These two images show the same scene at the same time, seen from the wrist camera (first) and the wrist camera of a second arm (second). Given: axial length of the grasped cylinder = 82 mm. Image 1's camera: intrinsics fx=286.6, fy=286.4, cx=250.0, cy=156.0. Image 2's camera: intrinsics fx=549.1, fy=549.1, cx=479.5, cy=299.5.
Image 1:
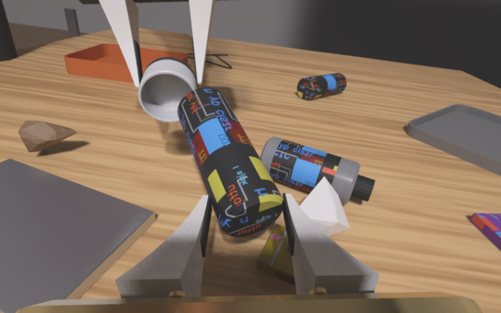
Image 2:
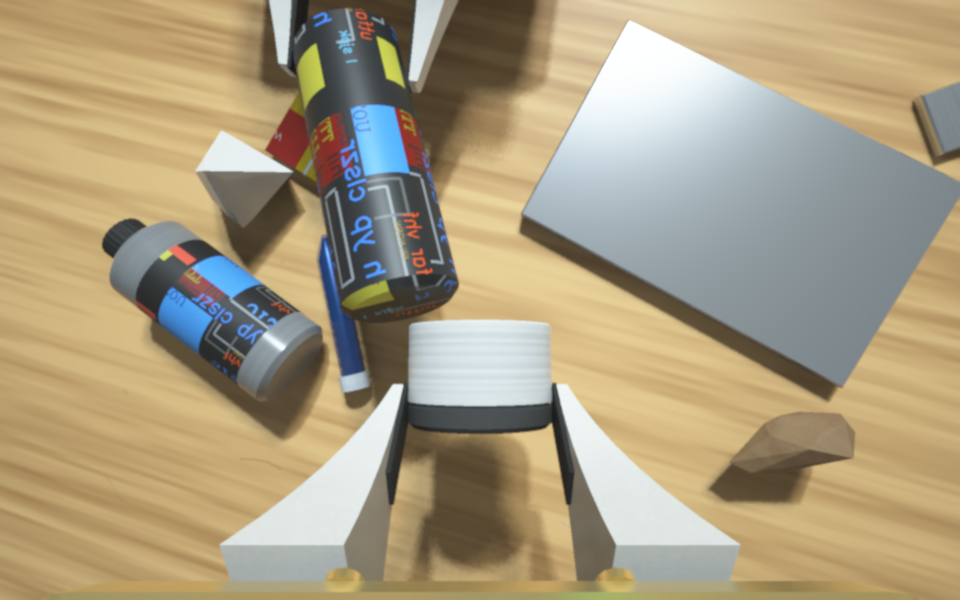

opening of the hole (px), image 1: (168, 98)
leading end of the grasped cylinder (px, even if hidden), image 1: (201, 107)
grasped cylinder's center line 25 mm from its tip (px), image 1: (214, 133)
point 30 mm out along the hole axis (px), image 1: (164, 125)
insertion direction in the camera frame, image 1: [-0.15, -0.62, 0.77]
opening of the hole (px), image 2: (480, 325)
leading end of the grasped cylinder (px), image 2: (402, 305)
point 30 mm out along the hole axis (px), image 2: (480, 205)
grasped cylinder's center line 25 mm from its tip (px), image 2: (383, 217)
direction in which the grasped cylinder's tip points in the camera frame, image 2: [0.24, 0.93, -0.28]
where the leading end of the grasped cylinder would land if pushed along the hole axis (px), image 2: (402, 326)
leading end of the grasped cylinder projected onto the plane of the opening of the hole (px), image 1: (201, 102)
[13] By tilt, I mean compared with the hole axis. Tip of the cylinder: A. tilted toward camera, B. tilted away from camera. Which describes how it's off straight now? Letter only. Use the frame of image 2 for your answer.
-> A
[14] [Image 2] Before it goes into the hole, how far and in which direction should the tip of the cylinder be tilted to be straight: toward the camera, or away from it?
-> 11° away from the camera
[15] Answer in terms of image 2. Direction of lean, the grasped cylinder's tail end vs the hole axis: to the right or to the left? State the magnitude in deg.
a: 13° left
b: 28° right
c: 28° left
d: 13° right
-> a
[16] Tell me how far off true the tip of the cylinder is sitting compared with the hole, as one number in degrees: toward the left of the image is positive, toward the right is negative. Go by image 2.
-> -13°
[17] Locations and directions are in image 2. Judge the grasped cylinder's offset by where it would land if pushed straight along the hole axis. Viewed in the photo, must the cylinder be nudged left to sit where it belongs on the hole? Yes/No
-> No
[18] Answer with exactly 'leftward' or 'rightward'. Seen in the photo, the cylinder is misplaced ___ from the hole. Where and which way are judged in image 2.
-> leftward
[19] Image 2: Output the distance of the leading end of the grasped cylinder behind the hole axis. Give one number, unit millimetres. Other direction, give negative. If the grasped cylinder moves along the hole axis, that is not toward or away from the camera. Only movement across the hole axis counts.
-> 6
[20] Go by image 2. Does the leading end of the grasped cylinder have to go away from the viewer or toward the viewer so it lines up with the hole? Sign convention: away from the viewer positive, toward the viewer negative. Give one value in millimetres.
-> -6
